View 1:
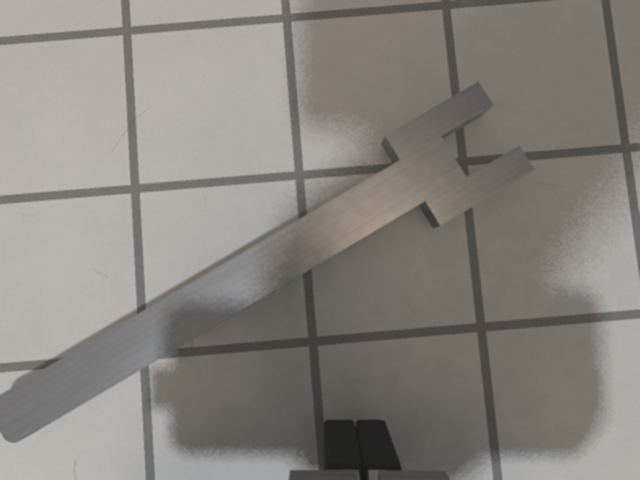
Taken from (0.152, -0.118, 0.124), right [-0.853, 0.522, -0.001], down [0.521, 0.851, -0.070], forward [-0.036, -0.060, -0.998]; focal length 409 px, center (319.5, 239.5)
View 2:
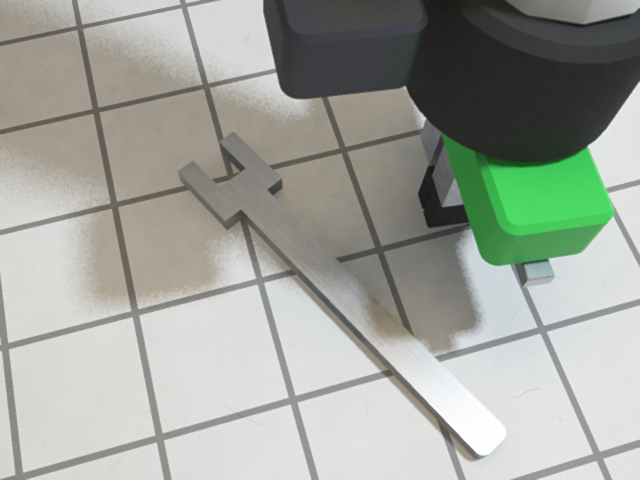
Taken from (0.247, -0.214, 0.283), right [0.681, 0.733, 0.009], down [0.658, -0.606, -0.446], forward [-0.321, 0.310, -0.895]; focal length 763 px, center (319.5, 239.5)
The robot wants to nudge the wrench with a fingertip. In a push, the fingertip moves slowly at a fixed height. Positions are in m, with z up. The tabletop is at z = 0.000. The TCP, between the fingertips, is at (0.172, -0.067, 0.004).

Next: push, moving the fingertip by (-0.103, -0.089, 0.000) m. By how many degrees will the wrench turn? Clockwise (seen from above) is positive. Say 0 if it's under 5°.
-32

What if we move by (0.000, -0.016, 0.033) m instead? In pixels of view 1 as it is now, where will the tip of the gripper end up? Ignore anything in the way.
(328, 465)

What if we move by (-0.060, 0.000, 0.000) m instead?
(531, 344)

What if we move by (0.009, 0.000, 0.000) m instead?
(327, 474)
